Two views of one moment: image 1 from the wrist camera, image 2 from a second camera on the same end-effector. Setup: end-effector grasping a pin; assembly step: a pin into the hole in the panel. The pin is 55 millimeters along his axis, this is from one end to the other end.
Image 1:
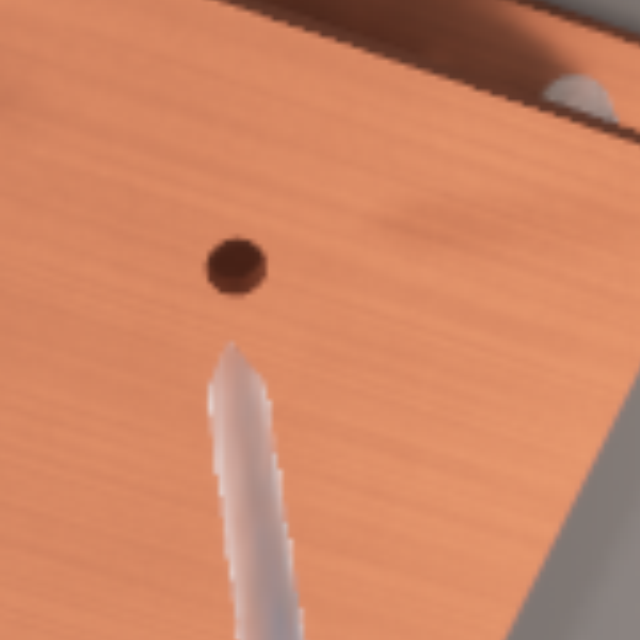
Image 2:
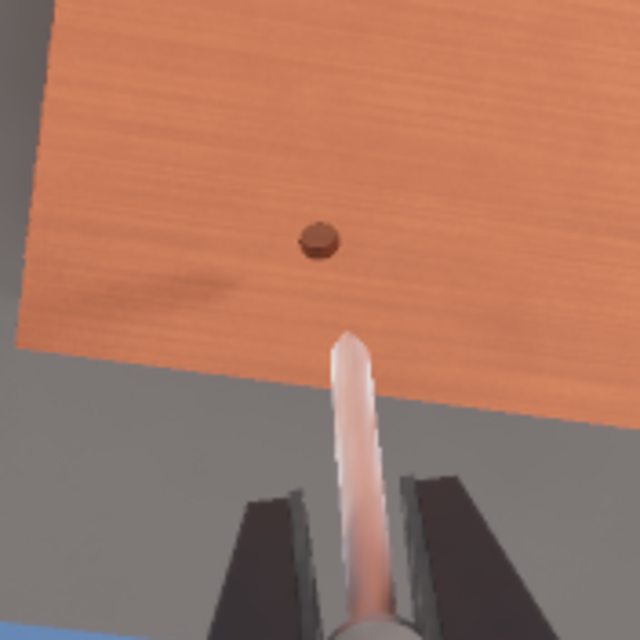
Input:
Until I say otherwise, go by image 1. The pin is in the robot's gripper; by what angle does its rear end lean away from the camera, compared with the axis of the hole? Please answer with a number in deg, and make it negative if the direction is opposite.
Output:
5
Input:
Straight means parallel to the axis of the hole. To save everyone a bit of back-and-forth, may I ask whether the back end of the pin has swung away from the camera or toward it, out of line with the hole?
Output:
Away
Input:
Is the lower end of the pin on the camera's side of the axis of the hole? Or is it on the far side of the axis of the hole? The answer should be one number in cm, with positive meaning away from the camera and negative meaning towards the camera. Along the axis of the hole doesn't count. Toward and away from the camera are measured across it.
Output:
-0.20
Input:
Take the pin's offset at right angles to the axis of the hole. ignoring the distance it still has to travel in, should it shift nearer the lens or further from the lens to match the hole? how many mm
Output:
further from the lens, 2.0 mm
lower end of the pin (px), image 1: [229, 345]
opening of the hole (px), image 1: [236, 267]
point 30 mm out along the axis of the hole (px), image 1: [268, 501]
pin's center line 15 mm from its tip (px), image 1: [250, 490]
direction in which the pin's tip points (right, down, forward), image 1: [-0.04, -0.68, 0.73]
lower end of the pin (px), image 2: [347, 332]
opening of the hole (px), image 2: [319, 241]
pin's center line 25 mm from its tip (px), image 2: [359, 462]
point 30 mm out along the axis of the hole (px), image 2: [341, 406]
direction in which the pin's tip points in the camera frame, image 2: [0.02, -0.54, 0.84]
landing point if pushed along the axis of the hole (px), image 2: [336, 256]
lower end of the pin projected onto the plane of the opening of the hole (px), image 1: [216, 239]
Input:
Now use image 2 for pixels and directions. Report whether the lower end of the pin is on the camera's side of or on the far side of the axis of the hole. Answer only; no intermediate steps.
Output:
far side
